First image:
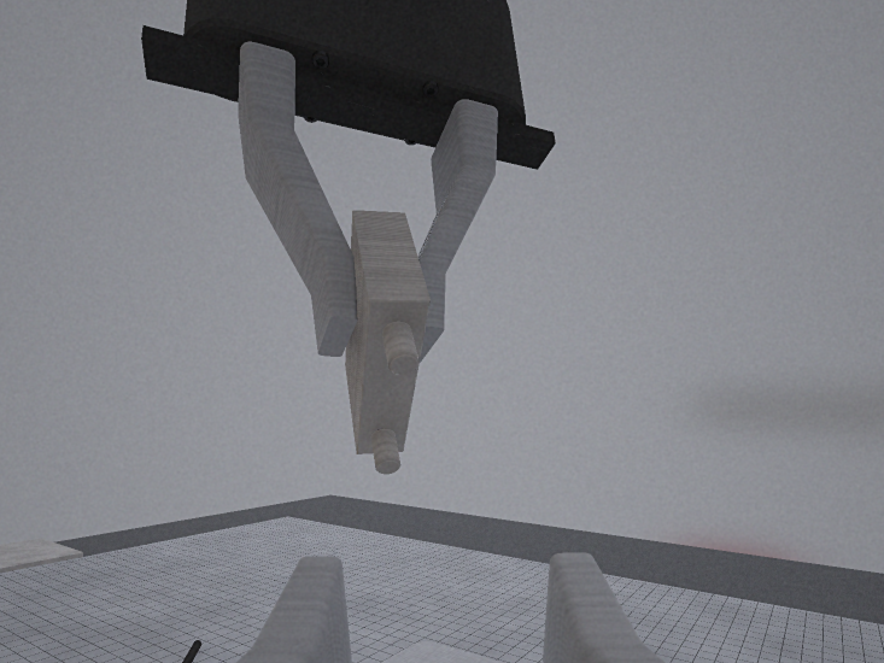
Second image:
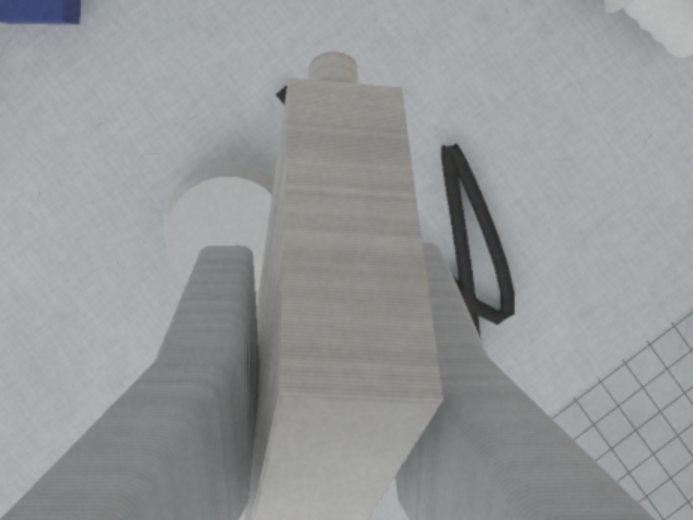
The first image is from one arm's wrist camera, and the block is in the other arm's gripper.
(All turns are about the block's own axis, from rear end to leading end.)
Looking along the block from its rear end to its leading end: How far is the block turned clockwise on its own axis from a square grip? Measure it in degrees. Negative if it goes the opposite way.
+8
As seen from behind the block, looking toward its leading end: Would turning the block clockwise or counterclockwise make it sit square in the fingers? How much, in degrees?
8° counterclockwise
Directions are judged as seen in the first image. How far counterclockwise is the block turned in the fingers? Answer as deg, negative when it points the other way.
+8
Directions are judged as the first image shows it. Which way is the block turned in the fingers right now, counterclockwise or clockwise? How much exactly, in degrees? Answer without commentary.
8° counterclockwise
